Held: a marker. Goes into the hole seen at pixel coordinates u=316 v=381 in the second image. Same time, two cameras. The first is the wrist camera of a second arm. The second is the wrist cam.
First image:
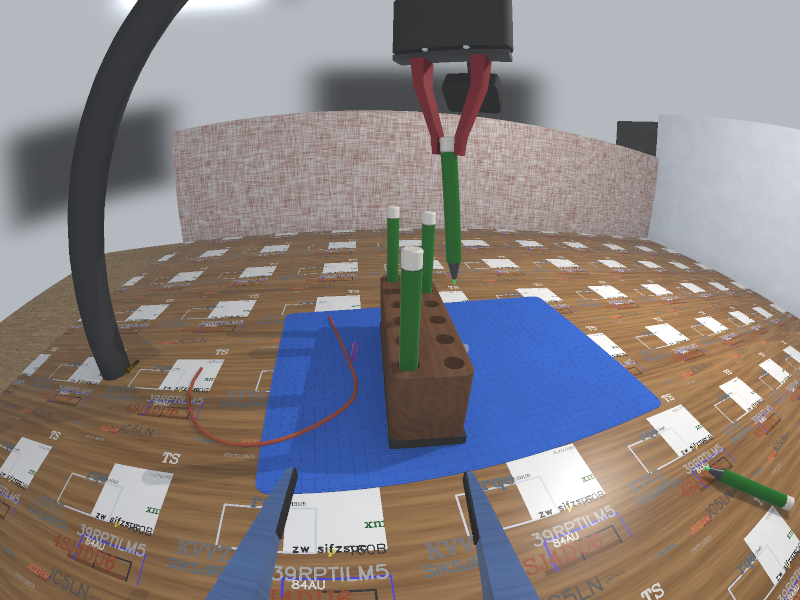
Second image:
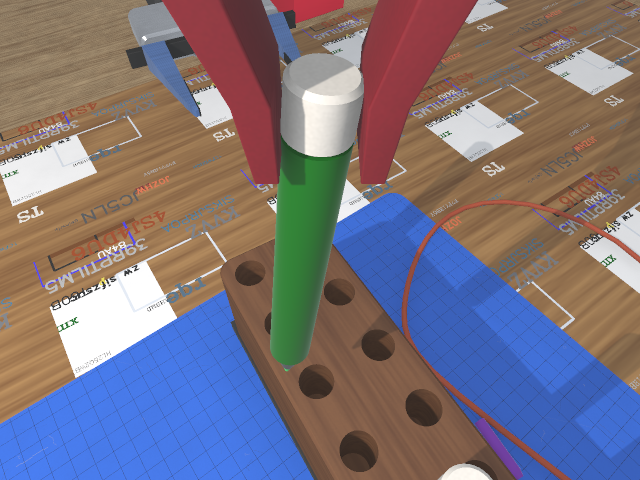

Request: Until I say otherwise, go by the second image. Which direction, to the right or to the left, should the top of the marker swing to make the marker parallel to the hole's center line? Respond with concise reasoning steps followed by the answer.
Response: Bottom at (286, 369)
50 mm back along its center line: (295, 307)
If it were straight, that would be at (277, 305)
The difference has a component of 17.5 px to the right
At about 3.34 px/mm, that's 17.5 / 3.34 = 5.2 mm
Its top leans asin(5.2 / 50) = 6° that way, so its bottom points to the left
Answer: left
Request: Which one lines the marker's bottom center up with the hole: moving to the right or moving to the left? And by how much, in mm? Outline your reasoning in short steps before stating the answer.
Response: Bottom at (286, 369), hole at (316, 381)
Gap along the axis ≈ 34.8 mm
Pushed straight in, it lands at (291, 399)
Its miss has a component of 26.5 px to the left
Scale that way ≈ 2.21 px/mm
Offset = 26.5 / 2.21 = 12.0 mm
Answer: 12.0 mm right
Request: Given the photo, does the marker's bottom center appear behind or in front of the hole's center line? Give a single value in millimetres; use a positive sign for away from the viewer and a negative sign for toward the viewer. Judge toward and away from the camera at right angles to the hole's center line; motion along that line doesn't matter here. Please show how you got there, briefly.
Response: The second image: bottom at (286, 369), hole at (316, 381)
The first image: bottom at (454, 284), hole at (437, 319)
Let g be the gap along the axis, d the offset away from the second image's camera, and s the offset to the right in the second image
s ≈ -12.0 mm
In the second image it looks 4.6 mm out along the axis: 0.35 g + 0.93 d + 0.07 s = 4.6
In the first image it looks 32.8 mm out along the axis: 0.88 g - 0.46 d + 0.1 s = 32.8
Solving: g = 34.8 mm, d = -7.3 mm
Answer: -7.3
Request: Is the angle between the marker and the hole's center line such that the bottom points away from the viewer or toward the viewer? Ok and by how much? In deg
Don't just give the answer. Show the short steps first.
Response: If it were straight, the marker would be seen about 22° from end-on
It's seen about 21° from end-on
Its top leans 22 - 21 = 1° toward the viewer, so its bottom points away from the viewer
Answer: 1° away
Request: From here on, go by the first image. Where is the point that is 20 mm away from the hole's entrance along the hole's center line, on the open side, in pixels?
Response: (438, 300)
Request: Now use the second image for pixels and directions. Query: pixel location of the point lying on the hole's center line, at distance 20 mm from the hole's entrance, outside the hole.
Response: (316, 364)
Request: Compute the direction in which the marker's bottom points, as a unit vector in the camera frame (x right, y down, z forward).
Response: [-0.11, 0.60, 0.79]
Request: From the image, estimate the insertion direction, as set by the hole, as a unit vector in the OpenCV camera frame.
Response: [0.00, 0.61, 0.79]
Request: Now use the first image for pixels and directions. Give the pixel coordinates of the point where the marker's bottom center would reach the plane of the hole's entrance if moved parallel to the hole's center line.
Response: (451, 318)
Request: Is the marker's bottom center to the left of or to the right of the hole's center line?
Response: right
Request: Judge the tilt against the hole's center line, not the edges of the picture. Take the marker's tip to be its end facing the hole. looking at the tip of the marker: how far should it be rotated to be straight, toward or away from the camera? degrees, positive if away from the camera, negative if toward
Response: +2°
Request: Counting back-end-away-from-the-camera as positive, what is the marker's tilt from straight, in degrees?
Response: 2 degrees
